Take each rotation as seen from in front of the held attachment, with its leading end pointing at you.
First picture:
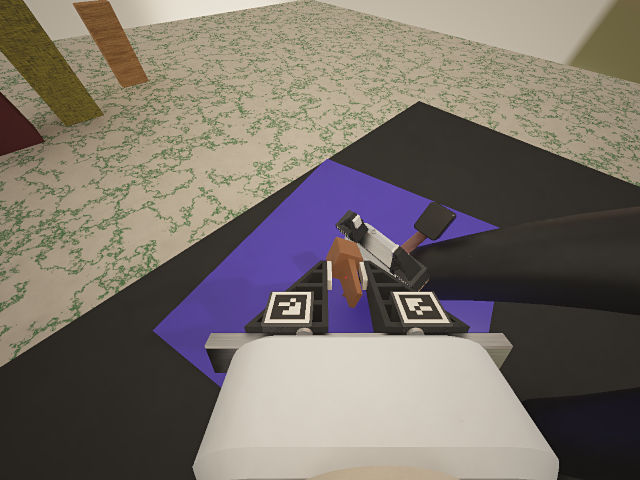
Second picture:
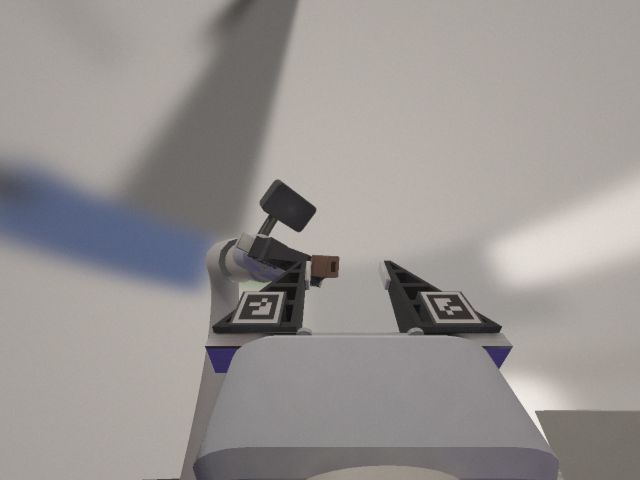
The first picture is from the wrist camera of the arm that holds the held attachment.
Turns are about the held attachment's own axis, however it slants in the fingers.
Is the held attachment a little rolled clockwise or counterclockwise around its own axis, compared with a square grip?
Counterclockwise
